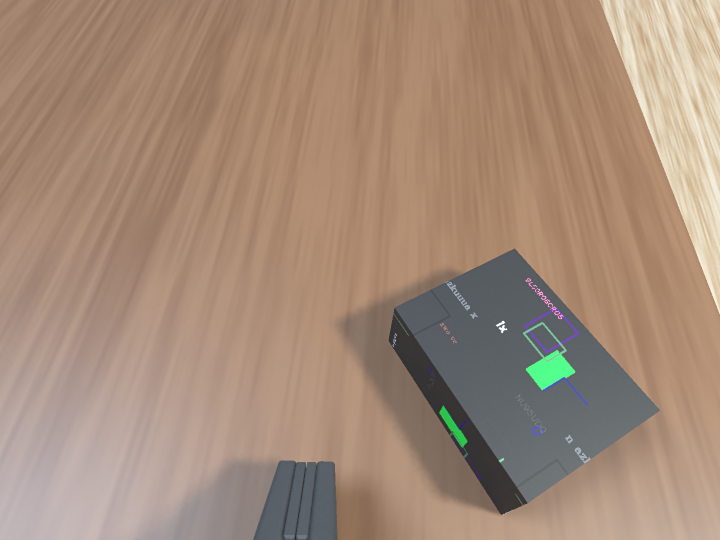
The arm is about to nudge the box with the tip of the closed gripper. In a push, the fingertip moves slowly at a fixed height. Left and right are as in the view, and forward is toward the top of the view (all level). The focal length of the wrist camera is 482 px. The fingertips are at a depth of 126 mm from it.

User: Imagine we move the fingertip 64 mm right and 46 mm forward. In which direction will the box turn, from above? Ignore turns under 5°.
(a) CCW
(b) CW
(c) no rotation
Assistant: b

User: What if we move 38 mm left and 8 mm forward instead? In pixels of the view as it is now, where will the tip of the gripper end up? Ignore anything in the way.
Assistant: (166, 452)

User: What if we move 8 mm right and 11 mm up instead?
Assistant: (336, 478)

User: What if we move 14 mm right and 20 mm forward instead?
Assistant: (360, 411)

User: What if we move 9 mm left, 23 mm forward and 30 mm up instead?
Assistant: (264, 356)
